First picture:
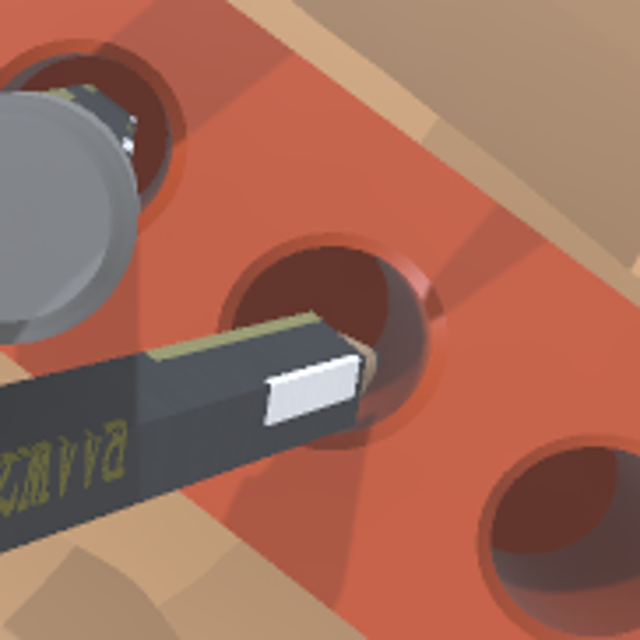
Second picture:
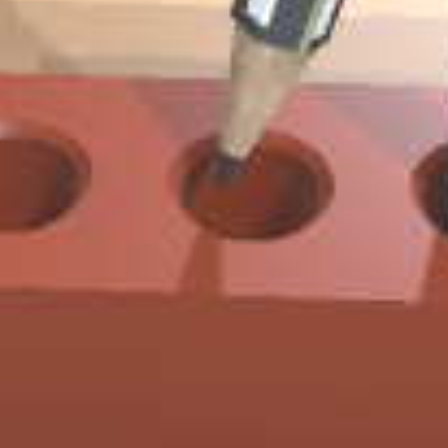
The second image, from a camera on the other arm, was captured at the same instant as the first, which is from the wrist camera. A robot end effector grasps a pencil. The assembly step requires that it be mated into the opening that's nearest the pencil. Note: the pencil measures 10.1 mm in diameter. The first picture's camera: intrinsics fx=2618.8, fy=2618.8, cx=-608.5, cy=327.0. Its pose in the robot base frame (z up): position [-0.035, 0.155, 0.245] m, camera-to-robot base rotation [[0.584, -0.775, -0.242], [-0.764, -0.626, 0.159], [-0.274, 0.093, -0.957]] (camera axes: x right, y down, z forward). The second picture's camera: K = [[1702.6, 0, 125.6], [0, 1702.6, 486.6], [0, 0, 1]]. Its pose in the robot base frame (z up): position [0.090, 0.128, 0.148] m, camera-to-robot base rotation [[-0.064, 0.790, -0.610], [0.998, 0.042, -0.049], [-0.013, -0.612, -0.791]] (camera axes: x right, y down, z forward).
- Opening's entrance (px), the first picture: [331, 341]
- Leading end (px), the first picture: [374, 357]
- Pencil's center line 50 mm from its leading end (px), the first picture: [140, 427]
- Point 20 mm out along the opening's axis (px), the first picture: [350, 369]
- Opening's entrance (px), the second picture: [250, 183]
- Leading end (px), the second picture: [219, 187]
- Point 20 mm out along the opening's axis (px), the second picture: [260, 23]
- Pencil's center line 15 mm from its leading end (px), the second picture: [267, 57]
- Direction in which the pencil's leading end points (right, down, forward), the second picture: [-0.28, 0.73, 0.62]
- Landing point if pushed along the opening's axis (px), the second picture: [219, 189]
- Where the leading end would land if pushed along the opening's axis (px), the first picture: [374, 357]

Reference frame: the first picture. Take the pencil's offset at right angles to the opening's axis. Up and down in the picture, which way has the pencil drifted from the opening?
Down

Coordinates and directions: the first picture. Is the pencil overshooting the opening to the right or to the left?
right

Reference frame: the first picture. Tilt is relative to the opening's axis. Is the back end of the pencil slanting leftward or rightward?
It slants leftward.

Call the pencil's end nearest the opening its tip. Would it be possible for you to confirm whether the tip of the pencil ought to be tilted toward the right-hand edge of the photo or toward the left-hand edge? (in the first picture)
It ought to be tilted toward the left-hand edge.
